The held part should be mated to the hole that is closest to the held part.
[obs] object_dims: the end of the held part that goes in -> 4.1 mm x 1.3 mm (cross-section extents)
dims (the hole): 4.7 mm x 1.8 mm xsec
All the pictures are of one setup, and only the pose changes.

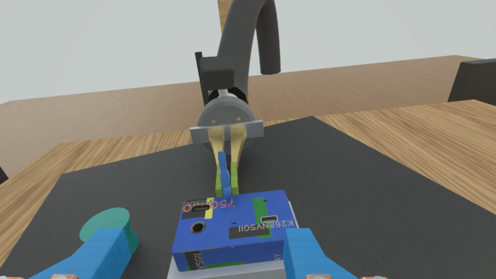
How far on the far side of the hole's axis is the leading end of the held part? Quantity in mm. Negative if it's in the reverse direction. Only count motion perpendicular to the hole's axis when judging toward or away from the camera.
4.2
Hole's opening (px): (233, 204)

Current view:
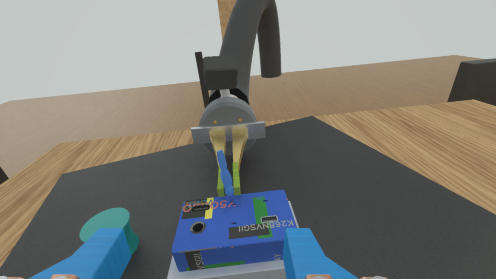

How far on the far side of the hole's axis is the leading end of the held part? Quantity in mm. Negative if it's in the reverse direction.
1.4
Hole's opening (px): (233, 204)

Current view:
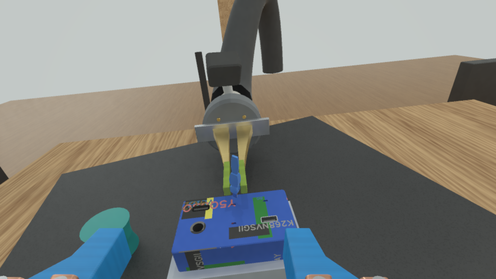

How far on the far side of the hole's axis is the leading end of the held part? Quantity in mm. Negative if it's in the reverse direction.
2.9
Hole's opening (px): (233, 204)
